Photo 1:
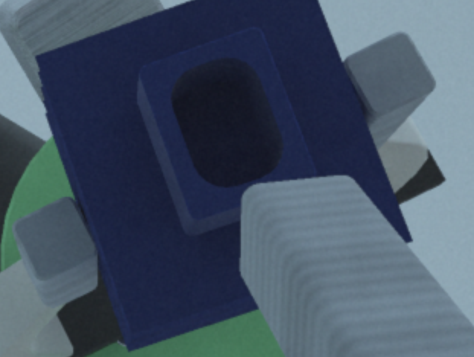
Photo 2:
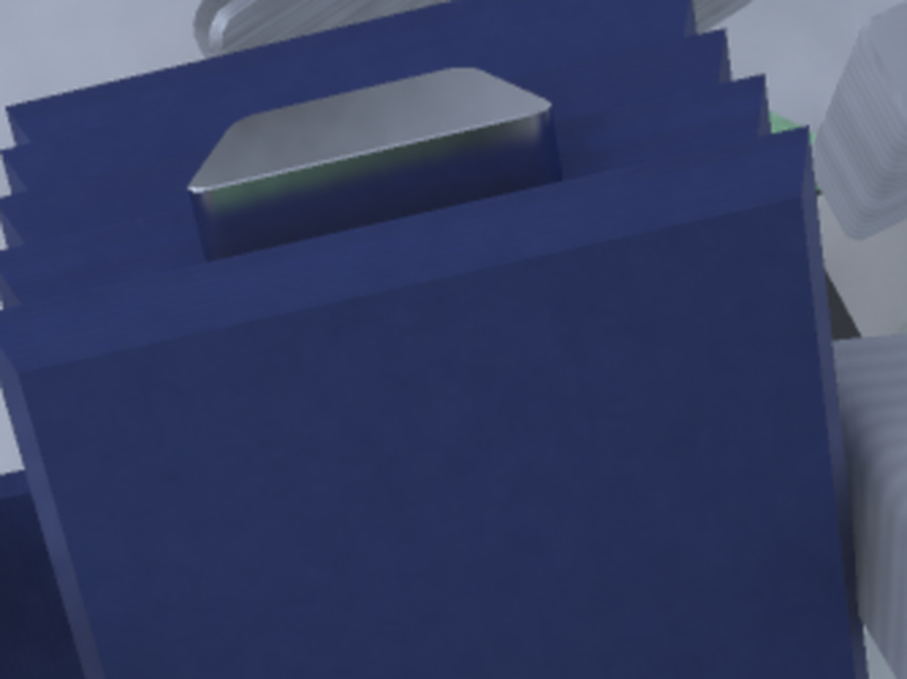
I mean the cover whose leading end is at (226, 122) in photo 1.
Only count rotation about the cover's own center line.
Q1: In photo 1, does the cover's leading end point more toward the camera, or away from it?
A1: Toward

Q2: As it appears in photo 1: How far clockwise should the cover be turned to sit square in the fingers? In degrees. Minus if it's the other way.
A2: -8

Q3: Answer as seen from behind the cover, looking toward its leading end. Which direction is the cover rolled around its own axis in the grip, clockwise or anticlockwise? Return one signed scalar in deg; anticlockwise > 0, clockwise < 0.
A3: 8
